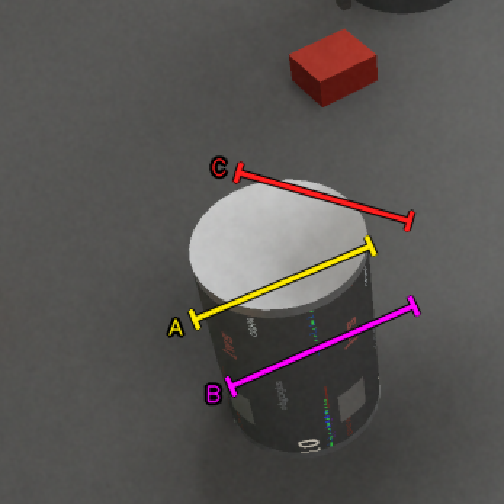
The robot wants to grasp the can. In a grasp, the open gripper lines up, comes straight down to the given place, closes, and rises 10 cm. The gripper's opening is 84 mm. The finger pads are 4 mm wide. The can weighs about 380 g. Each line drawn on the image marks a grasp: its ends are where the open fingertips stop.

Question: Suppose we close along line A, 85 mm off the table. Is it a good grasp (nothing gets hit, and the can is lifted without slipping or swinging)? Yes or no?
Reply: Yes
